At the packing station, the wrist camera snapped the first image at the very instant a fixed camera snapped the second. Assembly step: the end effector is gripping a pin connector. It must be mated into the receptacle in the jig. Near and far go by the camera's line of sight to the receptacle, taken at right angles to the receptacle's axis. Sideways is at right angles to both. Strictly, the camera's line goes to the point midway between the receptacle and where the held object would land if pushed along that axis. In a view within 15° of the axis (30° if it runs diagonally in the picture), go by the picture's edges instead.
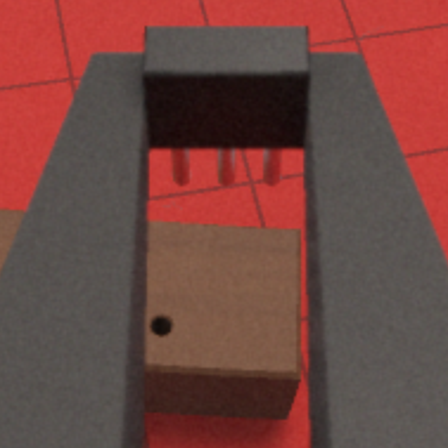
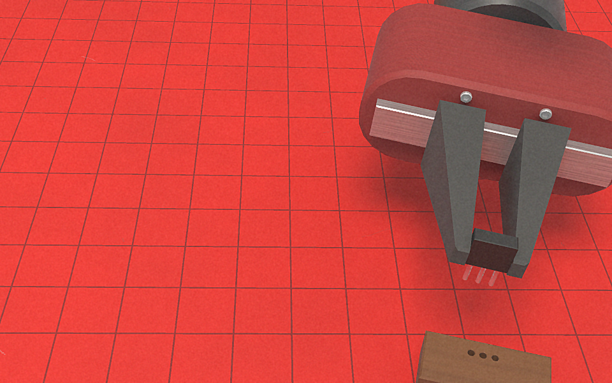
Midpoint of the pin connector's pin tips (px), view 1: (226, 178)
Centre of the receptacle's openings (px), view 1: (125, 323)
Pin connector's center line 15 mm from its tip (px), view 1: (226, 105)
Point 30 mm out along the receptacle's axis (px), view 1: (127, 224)
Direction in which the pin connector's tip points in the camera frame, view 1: [0.00, 0.66, 0.75]
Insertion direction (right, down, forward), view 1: [-0.07, 0.66, 0.75]
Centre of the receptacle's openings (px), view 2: (483, 355)
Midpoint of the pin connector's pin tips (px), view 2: (477, 281)
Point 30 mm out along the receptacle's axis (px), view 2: (498, 312)
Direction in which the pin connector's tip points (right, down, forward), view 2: [-0.11, 0.71, 0.69]
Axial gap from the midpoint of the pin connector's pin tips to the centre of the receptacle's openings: 44.4 mm
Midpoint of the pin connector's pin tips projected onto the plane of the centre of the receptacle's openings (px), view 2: (457, 347)
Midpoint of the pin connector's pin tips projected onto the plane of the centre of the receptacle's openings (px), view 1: (203, 334)
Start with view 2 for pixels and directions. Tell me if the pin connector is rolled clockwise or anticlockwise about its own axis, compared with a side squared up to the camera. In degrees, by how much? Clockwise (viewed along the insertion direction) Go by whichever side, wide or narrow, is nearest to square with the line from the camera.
Anticlockwise, 15.0°
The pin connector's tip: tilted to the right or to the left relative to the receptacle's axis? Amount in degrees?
Left, 4.0°
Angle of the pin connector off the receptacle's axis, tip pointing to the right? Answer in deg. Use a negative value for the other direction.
-4.0
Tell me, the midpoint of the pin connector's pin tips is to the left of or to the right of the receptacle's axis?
Left
